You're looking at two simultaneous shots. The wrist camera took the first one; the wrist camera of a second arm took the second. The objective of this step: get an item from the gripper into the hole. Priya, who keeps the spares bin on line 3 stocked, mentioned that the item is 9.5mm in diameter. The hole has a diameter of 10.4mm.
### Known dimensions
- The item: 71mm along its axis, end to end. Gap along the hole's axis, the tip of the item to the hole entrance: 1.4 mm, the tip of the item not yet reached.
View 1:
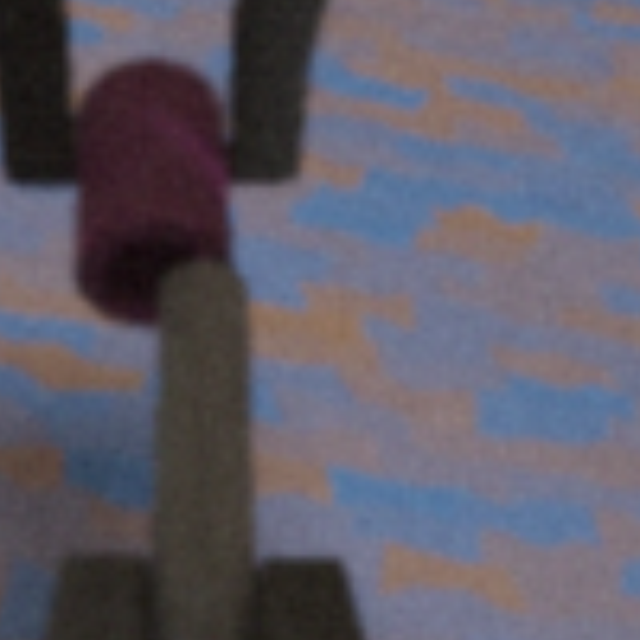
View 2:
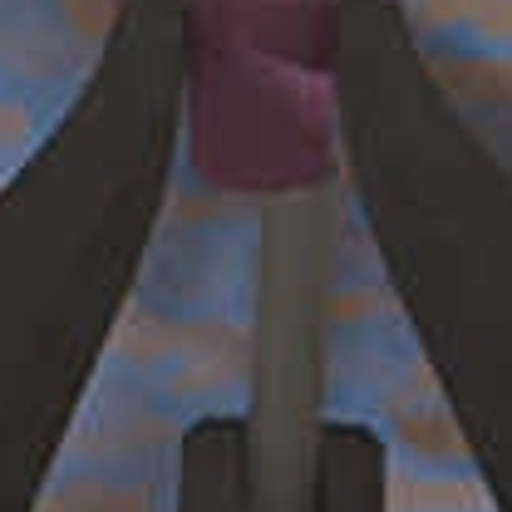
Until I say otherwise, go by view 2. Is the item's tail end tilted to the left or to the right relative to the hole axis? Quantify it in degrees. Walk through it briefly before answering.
Tip at (301, 166)
30 mm back along its center line: (286, 397)
If it were straight, that would be at (296, 398)
The difference has a component of 10.9 px to the left
At about 8.13 px/mm, that's 10.9 / 8.13 = 1.3 mm
Its tail end leans asin(1.3 / 30) = 2° that way, so its tip points to the right
Answer: 2 deg left

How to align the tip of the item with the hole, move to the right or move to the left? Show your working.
Tip at (301, 166), hole at (258, 159)
Gap along the axis ≈ 1.4 mm
Pushed straight in, it lands at (301, 155)
Its miss has a component of 43.4 px to the right
Scale that way ≈ 8.4 px/mm
Offset = 43.4 / 8.4 = 5.2 mm
Answer: left

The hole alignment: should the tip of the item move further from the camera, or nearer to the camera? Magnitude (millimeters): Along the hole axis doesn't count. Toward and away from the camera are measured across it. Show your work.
View 2: tip at (301, 166), hole at (258, 159)
View 1: tip at (204, 292), hole at (154, 277)
Let g be the gap along the axis, d the offset away from view 2's camera, and s the offset to the right in view 2
s ≈ 5.2 mm
In view 2 it looks 0.8 mm out along the axis: 0.9 g - 0.44 d + 0.01 s = 0.8
In view 1 it looks 1.7 mm out along the axis: 0.72 g + 0.69 d - 0.02 s = 1.7
Solving: g = 1.4 mm, d = 1.2 mm
Answer: 1.2 mm nearer
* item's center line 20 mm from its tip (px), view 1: (203, 446)
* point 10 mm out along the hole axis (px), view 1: (156, 349)
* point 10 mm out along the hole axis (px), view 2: (256, 238)
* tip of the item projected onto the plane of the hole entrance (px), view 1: (204, 282)
